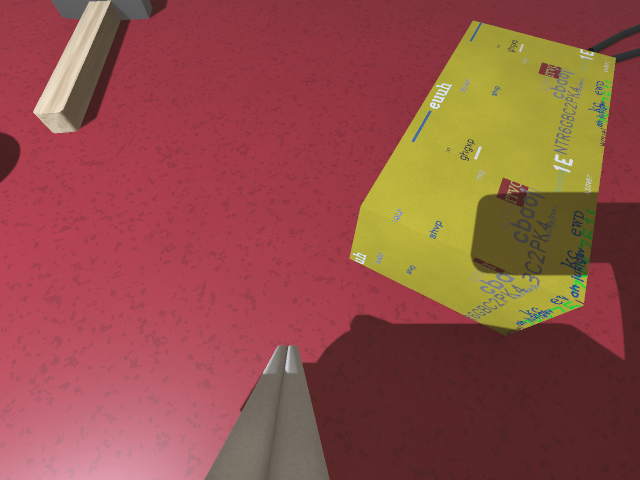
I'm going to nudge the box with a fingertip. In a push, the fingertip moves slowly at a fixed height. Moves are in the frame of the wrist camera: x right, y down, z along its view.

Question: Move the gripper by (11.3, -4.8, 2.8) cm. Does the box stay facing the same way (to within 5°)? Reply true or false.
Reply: false

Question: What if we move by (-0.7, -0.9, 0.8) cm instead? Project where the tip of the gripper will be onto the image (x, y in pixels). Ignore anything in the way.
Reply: (271, 316)

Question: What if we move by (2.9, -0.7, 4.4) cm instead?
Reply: (357, 302)

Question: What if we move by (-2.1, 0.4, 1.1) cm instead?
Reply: (236, 350)
